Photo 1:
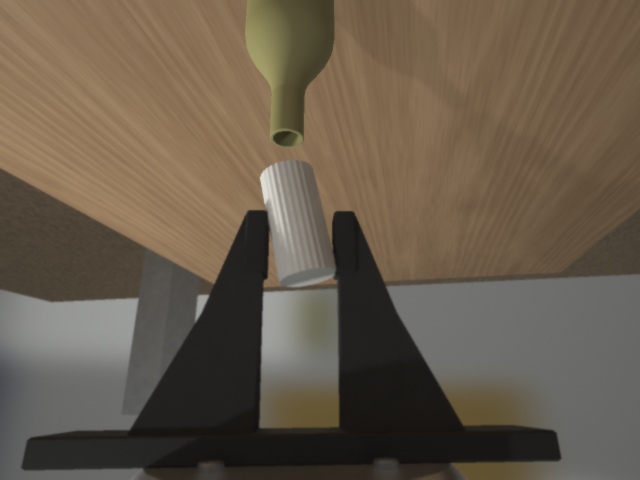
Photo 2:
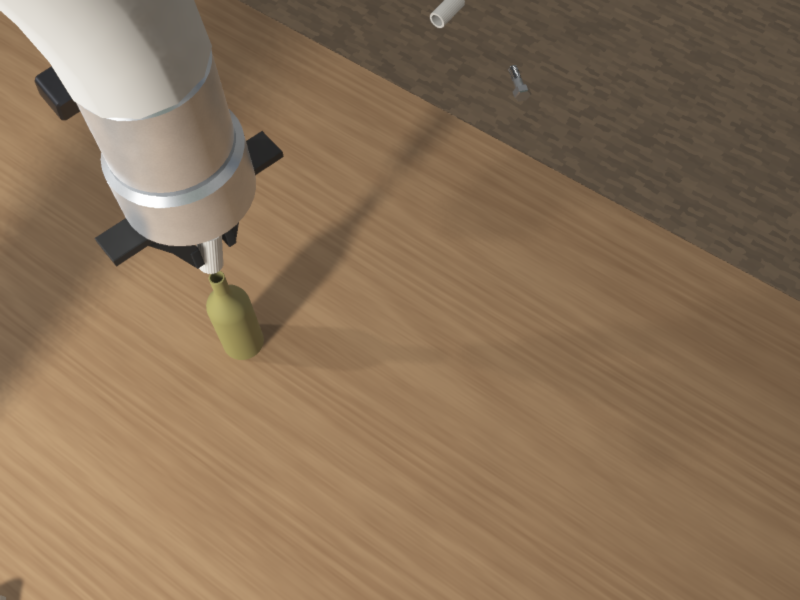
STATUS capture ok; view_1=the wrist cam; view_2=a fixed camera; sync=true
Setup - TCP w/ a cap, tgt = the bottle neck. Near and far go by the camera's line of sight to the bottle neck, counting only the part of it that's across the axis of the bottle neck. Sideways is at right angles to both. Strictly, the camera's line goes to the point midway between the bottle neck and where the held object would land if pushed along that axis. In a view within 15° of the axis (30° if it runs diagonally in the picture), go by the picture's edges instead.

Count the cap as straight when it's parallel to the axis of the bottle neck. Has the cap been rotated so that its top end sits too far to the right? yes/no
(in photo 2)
yes
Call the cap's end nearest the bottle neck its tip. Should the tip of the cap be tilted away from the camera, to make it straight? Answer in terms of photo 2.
Yes
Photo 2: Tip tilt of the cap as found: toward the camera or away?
As found, the tip is tilted 4° toward the camera.
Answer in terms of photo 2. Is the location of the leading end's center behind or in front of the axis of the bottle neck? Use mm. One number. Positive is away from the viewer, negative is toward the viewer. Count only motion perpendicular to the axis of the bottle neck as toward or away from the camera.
2.1
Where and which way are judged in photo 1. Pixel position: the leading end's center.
(287, 174)
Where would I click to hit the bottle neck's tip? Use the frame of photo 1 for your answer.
(286, 139)
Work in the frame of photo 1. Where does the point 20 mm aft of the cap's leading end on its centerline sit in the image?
(300, 240)
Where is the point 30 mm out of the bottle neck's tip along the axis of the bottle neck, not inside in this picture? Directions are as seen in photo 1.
(283, 233)
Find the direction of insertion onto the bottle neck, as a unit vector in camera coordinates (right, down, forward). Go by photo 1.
[0.00, -0.94, 0.34]
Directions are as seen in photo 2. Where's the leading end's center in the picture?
(210, 264)
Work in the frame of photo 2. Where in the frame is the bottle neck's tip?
(216, 277)
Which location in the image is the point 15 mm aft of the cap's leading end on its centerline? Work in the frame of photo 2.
(209, 248)
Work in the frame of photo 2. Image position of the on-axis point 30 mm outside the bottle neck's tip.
(206, 252)
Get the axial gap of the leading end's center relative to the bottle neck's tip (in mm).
13.0
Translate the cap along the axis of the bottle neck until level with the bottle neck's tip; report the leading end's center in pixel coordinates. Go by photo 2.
(215, 274)
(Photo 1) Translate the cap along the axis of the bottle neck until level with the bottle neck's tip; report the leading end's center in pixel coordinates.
(288, 135)
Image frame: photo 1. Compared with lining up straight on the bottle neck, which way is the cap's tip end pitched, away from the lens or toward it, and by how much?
Away from the lens, 2°
